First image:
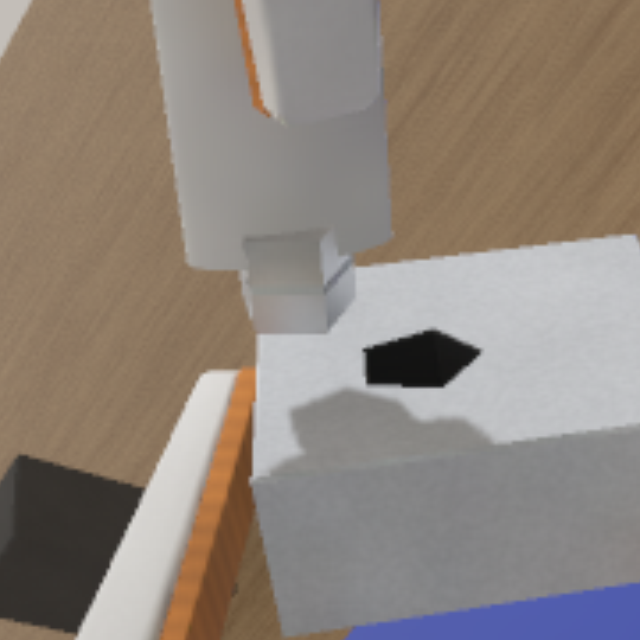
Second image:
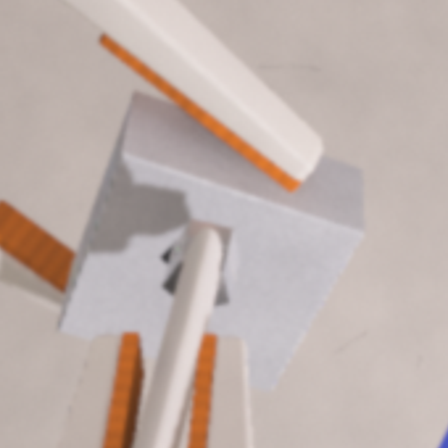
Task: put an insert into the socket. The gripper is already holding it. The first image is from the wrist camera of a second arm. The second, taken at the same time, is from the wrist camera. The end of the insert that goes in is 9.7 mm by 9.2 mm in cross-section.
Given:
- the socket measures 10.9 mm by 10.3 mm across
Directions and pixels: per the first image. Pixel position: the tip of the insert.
[297, 309]

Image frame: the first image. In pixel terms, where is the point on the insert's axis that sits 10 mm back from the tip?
[287, 205]

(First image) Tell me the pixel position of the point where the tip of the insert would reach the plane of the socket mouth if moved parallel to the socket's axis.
[310, 379]

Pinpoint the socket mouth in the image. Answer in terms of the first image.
[418, 359]

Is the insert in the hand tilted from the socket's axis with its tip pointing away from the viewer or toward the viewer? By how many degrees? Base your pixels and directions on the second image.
3° toward

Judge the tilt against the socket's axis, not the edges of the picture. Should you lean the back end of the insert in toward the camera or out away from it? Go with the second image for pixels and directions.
toward

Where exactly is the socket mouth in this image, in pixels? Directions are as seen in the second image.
[198, 259]

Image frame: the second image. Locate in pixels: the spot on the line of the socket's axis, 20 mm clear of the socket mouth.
[187, 354]

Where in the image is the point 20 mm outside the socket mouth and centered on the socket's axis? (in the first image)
[389, 150]

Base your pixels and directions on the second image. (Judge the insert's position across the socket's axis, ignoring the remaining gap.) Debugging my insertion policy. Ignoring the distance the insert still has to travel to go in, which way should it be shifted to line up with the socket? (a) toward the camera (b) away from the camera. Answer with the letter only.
b

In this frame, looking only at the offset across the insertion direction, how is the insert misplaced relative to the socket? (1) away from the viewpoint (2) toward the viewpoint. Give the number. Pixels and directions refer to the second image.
2

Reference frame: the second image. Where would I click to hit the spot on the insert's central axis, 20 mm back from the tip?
[182, 346]

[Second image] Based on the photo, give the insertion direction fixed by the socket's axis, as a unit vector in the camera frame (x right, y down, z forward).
[0.04, -0.73, 0.69]

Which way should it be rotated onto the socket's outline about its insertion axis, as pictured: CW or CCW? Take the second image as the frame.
CW

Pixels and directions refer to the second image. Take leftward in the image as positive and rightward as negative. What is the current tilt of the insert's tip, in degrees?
-6°

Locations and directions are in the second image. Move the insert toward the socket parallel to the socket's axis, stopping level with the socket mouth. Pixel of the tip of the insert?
[211, 212]

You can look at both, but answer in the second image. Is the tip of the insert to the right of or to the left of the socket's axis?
right

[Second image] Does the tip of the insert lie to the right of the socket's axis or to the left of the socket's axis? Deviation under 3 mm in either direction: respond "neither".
neither

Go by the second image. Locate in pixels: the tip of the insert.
[208, 243]

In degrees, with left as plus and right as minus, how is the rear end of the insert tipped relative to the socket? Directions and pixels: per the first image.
-4°
